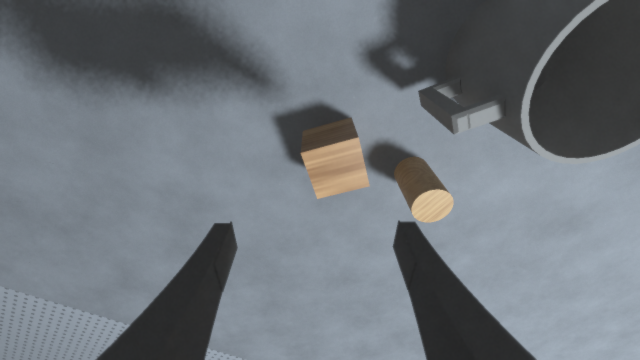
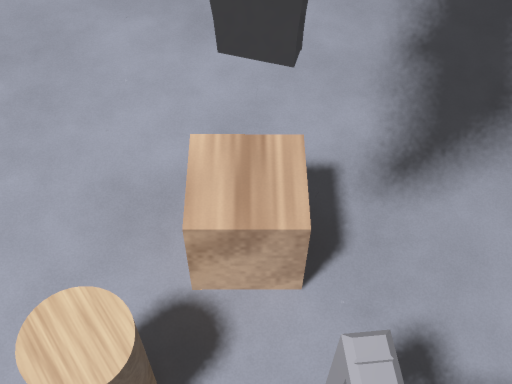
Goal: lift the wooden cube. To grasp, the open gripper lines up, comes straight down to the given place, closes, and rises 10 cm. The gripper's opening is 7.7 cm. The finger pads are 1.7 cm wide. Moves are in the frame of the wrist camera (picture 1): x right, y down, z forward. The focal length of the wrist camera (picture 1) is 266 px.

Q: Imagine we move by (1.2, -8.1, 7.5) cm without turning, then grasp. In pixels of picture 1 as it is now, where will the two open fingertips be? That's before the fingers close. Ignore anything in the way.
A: (281, 108) and (382, 108)

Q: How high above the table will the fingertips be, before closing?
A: 1.8 cm

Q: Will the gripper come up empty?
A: Yes.

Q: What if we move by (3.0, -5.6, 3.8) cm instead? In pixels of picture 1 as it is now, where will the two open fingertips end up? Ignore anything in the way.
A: (303, 132) and (425, 132)

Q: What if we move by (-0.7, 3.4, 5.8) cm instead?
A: (251, 266) and (362, 265)

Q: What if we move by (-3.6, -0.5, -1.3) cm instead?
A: (140, 229) and (320, 228)

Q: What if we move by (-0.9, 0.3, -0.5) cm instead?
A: (211, 243) and (378, 242)

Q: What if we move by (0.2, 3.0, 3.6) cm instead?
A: (256, 271) and (381, 269)

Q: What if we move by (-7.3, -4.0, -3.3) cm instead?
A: (1, 142) and (219, 142)

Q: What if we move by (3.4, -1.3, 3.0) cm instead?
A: (308, 202) and (437, 201)
